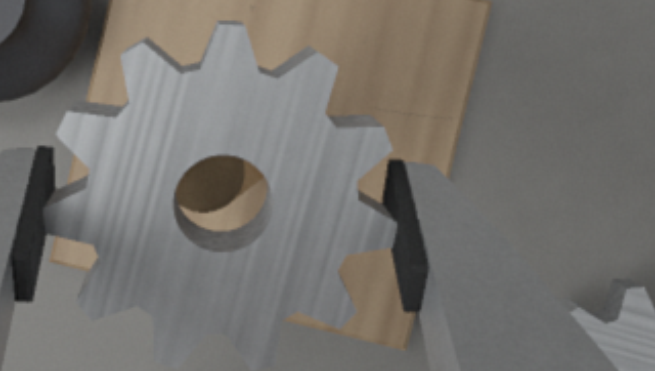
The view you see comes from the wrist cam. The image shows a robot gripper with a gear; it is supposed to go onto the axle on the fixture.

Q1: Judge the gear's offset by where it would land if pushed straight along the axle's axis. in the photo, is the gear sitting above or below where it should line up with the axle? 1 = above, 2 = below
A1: 2
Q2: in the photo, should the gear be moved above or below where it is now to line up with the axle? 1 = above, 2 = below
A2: 1
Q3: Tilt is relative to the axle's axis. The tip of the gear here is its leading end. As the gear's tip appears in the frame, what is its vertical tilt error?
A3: Tip tilted up
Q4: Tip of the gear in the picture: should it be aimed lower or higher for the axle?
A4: lower
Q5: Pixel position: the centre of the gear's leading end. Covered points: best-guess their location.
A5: (221, 186)
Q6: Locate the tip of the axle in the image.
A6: (203, 171)
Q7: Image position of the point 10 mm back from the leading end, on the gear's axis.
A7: (223, 202)
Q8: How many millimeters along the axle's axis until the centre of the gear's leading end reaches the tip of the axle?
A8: Can't tell exactly from nearly end-on: roughly 5 to 21 mm. A side view would settle it.
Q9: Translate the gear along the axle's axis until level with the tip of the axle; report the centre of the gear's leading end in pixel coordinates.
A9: (228, 181)
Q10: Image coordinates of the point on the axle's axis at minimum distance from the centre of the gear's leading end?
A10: (194, 174)
